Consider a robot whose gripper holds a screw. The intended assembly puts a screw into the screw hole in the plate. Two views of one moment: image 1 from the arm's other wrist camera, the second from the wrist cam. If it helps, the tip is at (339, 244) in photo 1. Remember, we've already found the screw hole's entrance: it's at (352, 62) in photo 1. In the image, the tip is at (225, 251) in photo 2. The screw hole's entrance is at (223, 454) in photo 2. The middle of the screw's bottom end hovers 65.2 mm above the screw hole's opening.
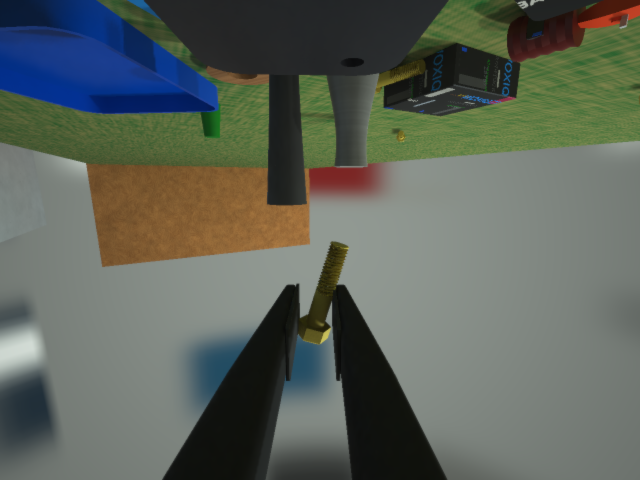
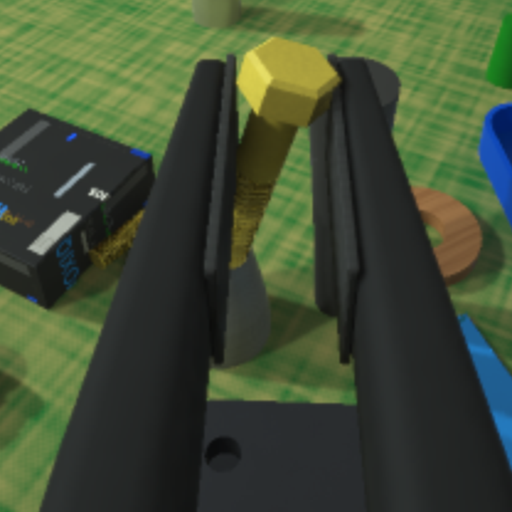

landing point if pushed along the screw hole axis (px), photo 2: (238, 447)
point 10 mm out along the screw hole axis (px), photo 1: (351, 93)
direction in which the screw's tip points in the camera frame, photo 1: [0.29, -0.94, -0.19]
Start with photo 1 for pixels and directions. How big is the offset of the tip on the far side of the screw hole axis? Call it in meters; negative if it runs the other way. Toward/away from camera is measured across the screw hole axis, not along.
0.001
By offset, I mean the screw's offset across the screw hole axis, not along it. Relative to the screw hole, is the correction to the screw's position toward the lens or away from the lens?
Toward the lens
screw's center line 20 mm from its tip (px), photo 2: (255, 170)
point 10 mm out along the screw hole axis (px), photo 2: (220, 430)
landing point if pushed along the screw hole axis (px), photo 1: (342, 64)
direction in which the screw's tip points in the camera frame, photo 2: [-0.29, 0.77, 0.56]
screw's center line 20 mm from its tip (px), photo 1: (325, 289)
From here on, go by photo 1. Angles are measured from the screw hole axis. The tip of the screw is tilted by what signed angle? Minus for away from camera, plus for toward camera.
-2°
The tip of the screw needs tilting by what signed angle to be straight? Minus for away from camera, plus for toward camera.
+2°
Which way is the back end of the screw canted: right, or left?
It's canted left.
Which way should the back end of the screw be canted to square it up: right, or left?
It should be canted right.
